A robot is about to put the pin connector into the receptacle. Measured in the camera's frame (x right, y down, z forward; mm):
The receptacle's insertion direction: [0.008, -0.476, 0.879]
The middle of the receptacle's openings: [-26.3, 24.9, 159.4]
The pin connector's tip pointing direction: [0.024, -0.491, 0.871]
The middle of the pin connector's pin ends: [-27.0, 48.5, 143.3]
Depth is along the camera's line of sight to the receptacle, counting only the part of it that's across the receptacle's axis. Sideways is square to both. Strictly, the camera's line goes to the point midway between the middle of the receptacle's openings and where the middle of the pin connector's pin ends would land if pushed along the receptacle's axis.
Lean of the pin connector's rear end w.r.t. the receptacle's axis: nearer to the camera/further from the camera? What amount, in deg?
Further, 1 deg
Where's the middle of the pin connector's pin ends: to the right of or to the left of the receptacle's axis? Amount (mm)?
Right, 2.9 mm
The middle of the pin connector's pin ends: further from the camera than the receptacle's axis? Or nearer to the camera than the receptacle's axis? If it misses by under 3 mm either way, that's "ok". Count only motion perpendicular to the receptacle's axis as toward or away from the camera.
Further
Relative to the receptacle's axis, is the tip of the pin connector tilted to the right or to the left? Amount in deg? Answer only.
Right, 1 deg
